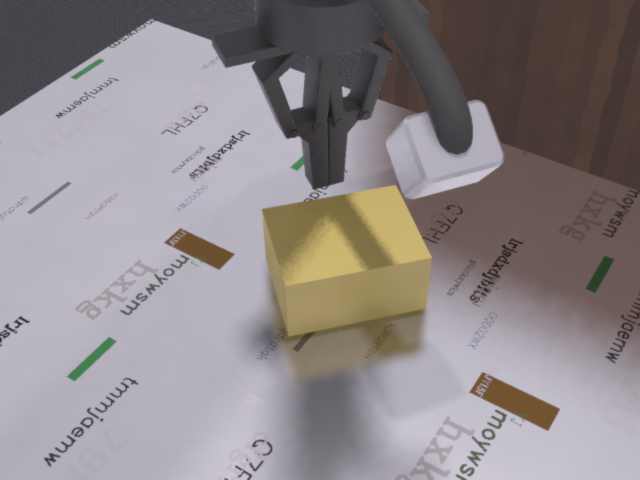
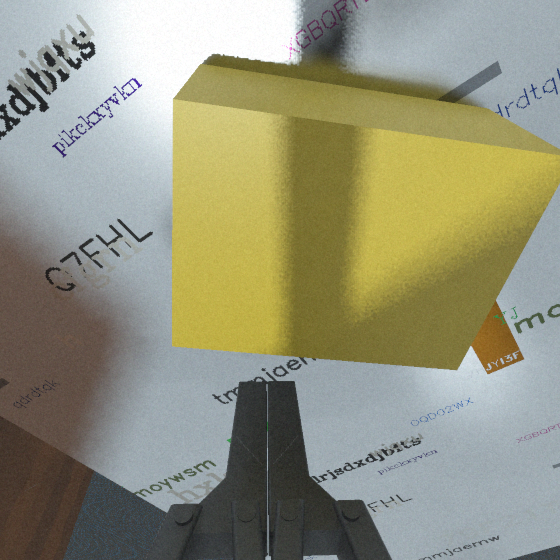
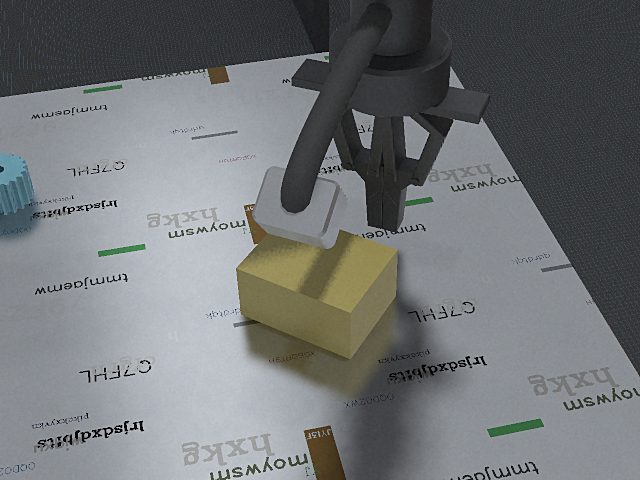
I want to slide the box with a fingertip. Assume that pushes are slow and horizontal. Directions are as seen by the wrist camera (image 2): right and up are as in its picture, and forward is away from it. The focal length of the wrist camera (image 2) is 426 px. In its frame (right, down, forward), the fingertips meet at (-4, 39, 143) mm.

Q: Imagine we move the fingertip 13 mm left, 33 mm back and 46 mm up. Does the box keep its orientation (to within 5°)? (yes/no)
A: no

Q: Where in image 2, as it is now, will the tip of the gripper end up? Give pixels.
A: (211, 252)

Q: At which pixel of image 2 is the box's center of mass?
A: (334, 223)

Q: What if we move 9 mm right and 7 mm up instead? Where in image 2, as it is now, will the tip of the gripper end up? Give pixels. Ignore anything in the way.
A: (292, 374)
